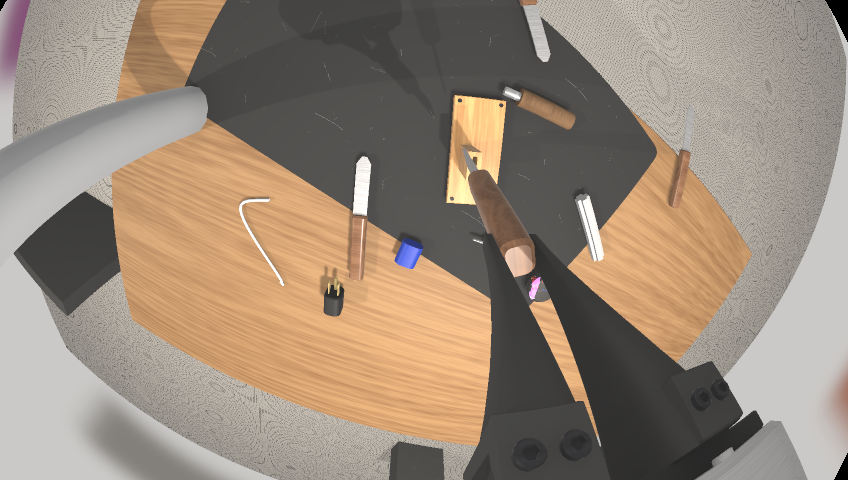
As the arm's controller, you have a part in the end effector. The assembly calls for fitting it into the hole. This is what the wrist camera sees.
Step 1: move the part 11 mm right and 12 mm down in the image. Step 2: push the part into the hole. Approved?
Not yet. Swing the part's back end 7° up in the image, pivoting on its tip. Twist it 20° clockwise, as seen from its back end. Then make that move, and slide it straight in.
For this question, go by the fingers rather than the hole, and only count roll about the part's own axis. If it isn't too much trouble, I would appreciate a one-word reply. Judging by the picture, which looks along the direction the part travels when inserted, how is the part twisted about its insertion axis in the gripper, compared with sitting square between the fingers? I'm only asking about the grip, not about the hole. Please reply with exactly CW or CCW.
CCW
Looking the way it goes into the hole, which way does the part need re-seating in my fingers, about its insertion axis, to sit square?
Clockwise
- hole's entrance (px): x=474, y=166
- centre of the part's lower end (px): x=464, y=154
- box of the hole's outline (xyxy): [470, 156, 477, 176]
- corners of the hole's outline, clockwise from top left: x=472, y=156, x=477, y=156, x=475, y=176, x=470, y=176
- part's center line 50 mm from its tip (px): x=474, y=173
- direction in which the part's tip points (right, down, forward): [0.01, -0.54, 0.84]
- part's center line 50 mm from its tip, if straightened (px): x=474, y=165
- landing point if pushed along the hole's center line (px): x=463, y=153
